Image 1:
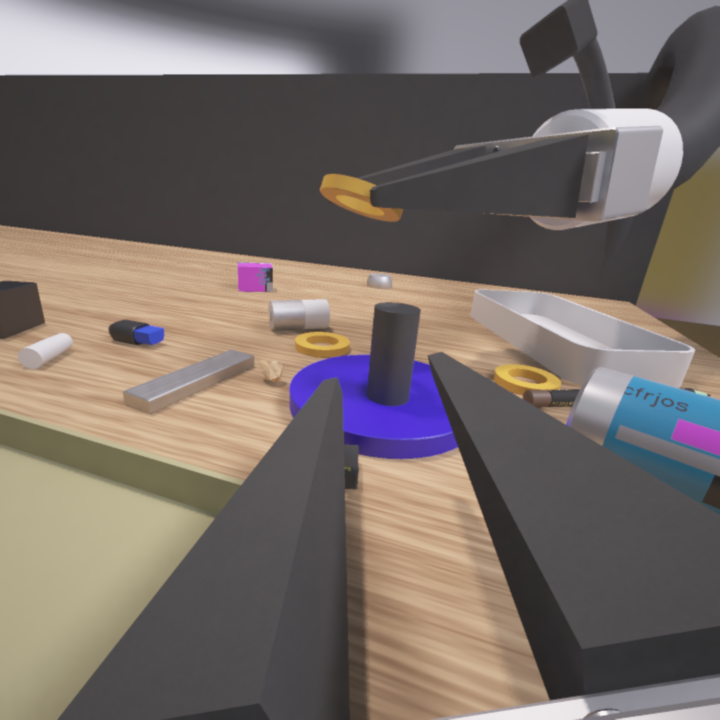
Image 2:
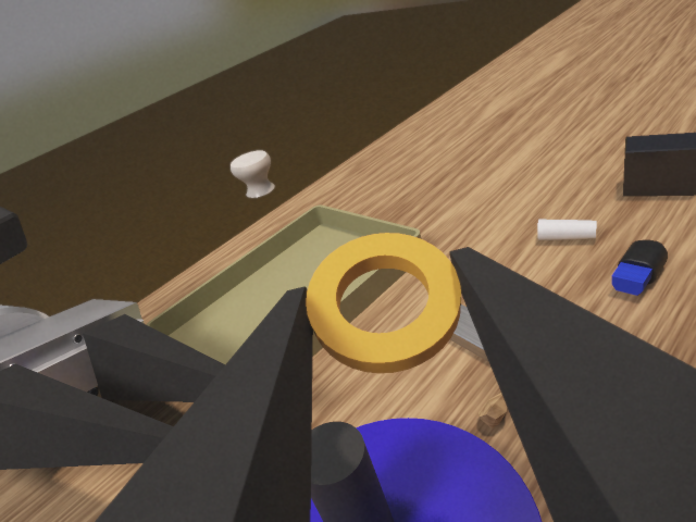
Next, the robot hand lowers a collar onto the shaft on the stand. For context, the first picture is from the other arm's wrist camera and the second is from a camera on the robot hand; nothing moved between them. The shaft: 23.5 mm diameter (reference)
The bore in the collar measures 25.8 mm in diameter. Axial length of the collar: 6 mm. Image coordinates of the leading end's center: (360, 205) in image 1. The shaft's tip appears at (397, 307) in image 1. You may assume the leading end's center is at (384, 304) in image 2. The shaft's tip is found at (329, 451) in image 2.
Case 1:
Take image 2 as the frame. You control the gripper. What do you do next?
Tilt the collar's top 19° away from the viewer, pivoting on its leading end. Move the collar 30.6 mm to the left and 3.7 mm toward the viewer. Then slide it straight on.
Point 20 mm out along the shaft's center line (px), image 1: (402, 267)
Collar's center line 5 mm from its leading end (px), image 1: (363, 196)
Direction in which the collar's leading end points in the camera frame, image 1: [-0.31, 0.94, 0.14]
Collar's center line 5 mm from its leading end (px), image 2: (382, 294)
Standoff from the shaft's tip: 46.4 mm
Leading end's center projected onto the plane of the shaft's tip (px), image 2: (413, 409)
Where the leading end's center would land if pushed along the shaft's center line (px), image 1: (353, 295)
